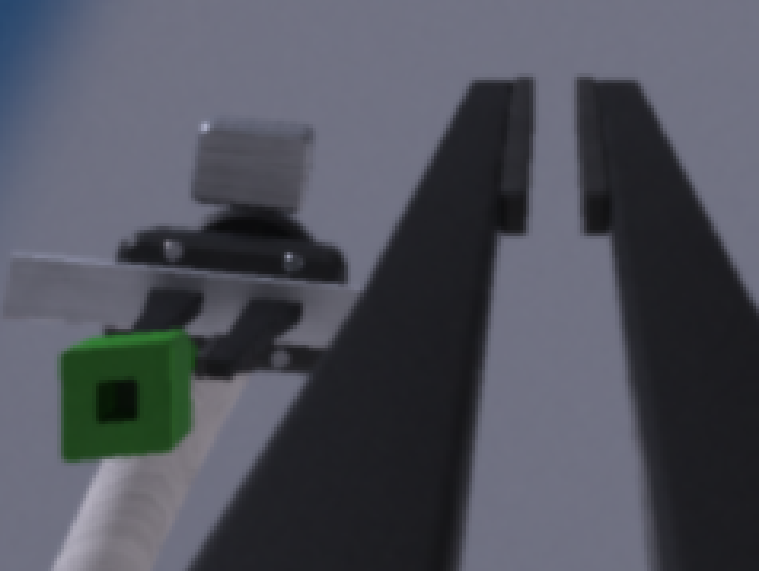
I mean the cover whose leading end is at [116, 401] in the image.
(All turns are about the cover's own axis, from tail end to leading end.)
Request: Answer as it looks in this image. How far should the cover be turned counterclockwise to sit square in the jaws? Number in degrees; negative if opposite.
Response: -10
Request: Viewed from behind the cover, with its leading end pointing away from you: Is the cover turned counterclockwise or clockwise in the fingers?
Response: Clockwise
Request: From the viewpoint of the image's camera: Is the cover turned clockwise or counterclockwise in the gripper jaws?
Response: Counterclockwise
